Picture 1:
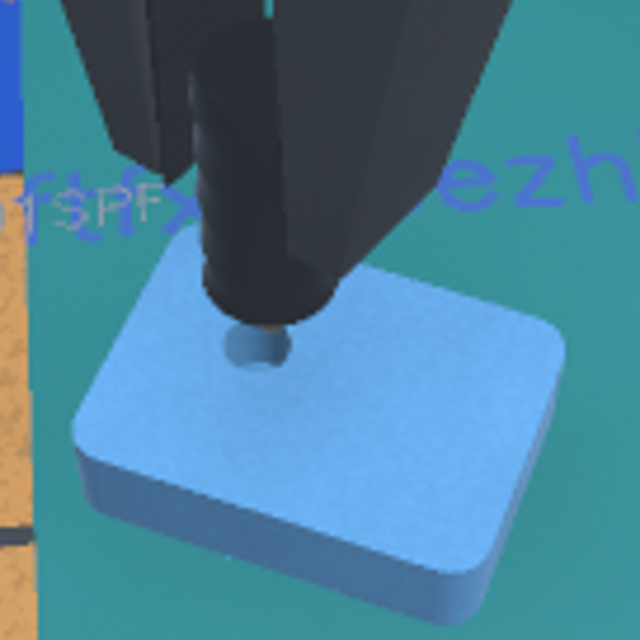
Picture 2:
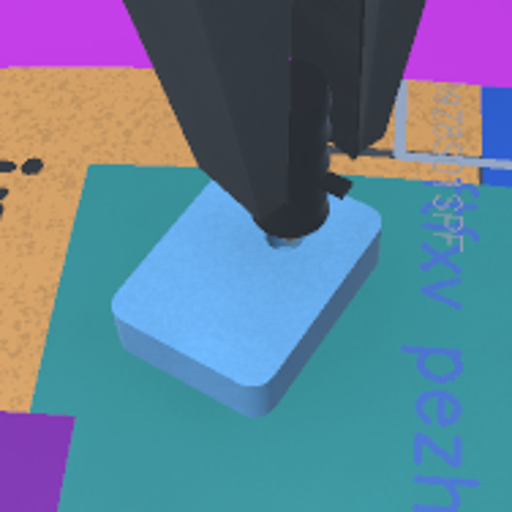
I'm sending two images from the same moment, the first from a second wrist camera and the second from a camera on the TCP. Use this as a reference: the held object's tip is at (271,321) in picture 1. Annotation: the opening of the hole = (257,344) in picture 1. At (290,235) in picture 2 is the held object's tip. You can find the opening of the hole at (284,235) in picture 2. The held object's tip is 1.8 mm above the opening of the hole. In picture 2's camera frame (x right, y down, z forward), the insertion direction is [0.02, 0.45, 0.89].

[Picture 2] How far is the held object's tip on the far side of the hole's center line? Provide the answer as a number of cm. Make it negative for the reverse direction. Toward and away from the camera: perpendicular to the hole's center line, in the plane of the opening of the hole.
-0.2

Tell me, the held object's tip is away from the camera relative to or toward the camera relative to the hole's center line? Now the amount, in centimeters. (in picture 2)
toward, 0.2 cm

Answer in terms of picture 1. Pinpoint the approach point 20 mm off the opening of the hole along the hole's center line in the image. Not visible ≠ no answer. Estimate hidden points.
(251,196)

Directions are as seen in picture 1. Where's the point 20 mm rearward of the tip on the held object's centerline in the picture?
(268,171)

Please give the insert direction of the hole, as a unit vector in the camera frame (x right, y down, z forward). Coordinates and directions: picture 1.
[0.02, 0.45, 0.89]

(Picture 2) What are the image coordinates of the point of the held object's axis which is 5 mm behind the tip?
(290,215)

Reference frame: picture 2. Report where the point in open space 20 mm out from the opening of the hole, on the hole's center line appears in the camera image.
(282,148)

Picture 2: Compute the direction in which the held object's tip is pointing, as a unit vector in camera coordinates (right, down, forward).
[0.02, 0.45, 0.89]

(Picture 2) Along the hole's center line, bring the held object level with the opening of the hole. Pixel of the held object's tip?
(290,243)

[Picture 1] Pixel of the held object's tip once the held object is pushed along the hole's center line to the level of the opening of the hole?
(272,334)
